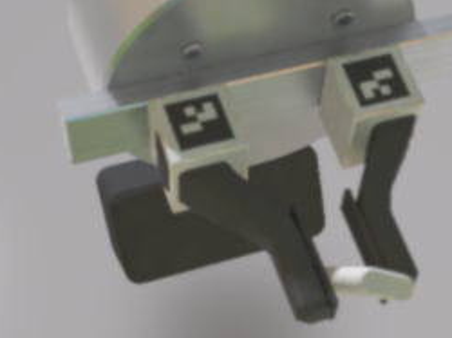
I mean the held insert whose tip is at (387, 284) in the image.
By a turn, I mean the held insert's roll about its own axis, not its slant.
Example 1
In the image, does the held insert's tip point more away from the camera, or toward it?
Toward
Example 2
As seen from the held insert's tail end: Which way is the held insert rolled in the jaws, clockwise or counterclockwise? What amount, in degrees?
Counterclockwise, 29°
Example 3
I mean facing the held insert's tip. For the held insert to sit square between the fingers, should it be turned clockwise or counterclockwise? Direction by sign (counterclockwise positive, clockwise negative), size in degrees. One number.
29
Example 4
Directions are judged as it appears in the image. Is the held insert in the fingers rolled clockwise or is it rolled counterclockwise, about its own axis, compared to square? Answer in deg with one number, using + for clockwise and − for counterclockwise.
29
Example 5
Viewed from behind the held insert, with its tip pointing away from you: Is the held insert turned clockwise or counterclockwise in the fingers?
Counterclockwise
